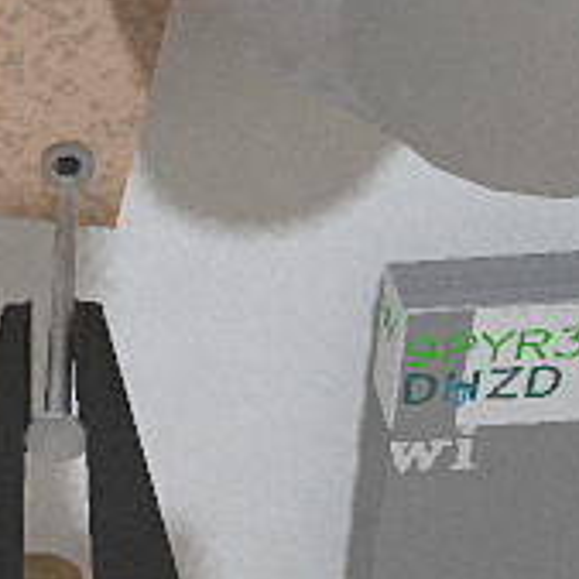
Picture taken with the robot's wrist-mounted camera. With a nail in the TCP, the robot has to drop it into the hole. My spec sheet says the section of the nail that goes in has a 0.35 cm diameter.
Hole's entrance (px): (67, 168)
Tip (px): (68, 176)
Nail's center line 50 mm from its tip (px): (58, 405)
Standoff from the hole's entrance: 3.1 mm
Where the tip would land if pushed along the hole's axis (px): (67, 165)
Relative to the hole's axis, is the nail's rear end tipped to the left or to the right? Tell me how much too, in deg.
Left, 3 degrees
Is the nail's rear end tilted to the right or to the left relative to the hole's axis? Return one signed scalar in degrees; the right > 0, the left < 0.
-3
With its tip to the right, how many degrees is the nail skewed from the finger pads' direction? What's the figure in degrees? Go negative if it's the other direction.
3
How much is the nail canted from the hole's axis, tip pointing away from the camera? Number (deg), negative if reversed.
4
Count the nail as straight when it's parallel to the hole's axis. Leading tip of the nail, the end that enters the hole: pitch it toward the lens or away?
Toward the lens
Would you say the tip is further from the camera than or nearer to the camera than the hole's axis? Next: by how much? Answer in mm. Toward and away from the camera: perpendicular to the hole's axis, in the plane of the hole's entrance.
Nearer, 0.8 mm
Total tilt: 5 degrees
